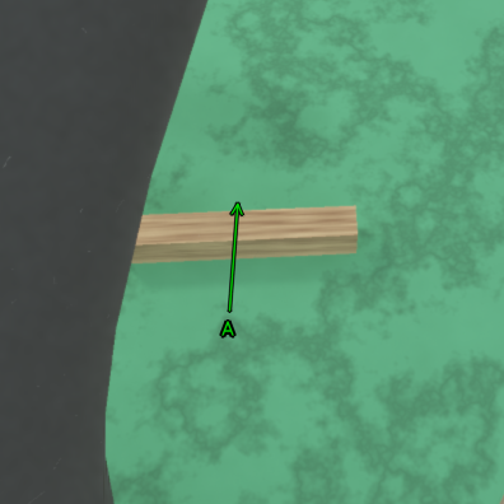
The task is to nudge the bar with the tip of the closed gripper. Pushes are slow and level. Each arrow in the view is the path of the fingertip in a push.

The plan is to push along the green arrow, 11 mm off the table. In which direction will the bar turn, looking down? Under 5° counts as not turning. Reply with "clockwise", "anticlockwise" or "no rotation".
clockwise
